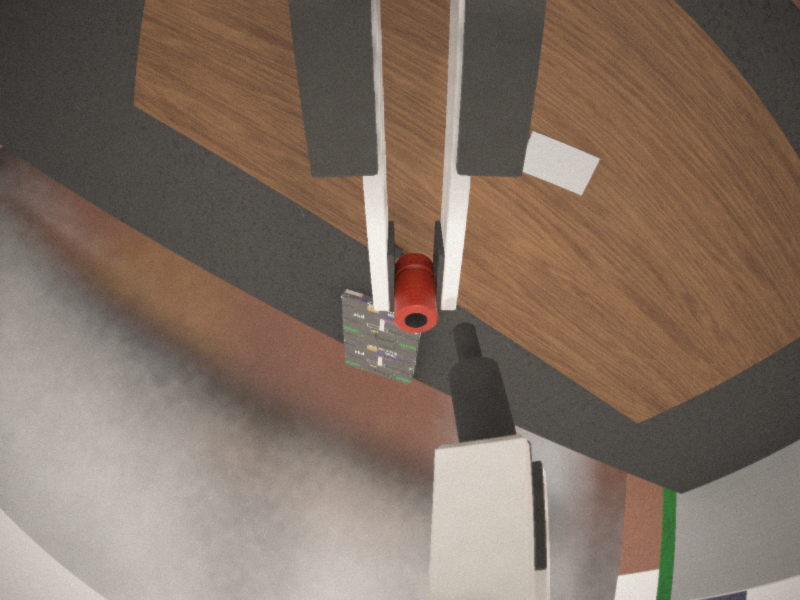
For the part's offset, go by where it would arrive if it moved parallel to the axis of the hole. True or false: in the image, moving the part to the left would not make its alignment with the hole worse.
True

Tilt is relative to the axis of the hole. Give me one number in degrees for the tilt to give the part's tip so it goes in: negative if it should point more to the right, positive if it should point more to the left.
-4.1°

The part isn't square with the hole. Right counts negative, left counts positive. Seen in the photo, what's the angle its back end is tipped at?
-4.1°

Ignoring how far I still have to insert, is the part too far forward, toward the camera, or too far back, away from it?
It's too far forward.

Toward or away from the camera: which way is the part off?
Toward the camera

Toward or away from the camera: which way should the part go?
Away from the camera

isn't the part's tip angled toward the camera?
no

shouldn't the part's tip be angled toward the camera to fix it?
yes
